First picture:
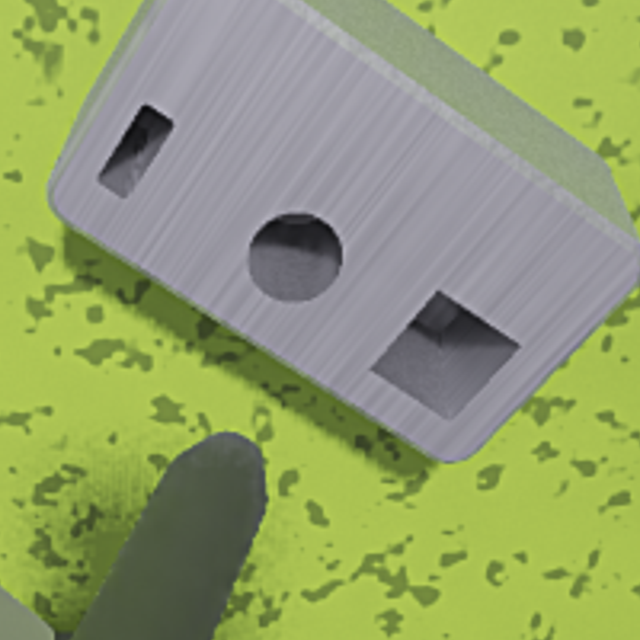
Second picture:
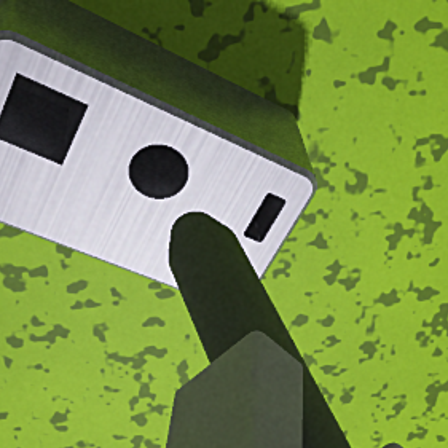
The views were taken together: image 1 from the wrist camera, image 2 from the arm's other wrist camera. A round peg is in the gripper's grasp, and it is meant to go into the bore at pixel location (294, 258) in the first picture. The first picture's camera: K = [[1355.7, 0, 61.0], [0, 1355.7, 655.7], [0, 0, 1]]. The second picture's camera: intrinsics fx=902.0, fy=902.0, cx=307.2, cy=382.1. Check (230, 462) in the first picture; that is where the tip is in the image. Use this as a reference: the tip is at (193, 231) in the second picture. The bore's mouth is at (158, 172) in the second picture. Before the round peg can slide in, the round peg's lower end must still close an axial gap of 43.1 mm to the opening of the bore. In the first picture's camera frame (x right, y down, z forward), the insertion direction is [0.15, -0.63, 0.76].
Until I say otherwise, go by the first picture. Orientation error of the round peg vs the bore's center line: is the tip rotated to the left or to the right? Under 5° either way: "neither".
right
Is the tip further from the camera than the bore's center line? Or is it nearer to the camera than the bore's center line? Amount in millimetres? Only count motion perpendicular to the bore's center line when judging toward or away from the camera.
9.1 mm further
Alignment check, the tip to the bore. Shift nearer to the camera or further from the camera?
nearer
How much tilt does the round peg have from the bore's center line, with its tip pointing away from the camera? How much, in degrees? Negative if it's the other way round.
1
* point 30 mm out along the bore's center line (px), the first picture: (289, 352)
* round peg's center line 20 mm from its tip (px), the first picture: (188, 545)
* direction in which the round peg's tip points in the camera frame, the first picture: [0.33, -0.59, 0.74]
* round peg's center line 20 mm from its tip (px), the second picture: (221, 290)
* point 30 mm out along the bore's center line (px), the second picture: (163, 240)
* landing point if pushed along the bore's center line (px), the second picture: (182, 132)
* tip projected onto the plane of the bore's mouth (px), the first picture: (246, 314)
